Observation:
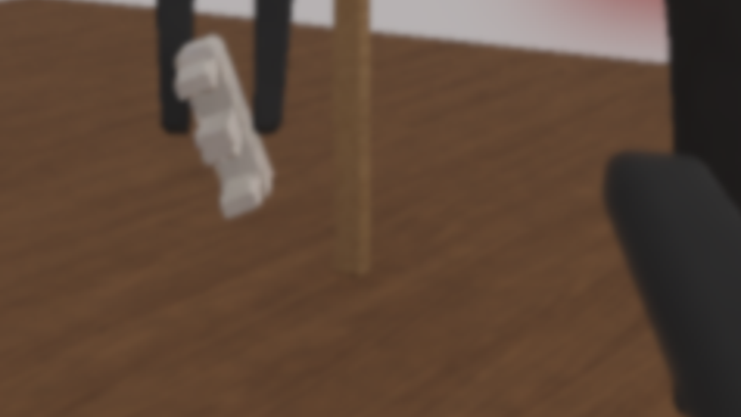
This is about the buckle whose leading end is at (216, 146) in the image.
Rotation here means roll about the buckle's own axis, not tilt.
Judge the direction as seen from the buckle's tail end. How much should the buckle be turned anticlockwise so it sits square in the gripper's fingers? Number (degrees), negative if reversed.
20
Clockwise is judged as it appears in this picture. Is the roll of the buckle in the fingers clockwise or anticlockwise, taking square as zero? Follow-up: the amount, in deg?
anticlockwise, 20 degrees
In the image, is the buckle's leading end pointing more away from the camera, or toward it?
toward
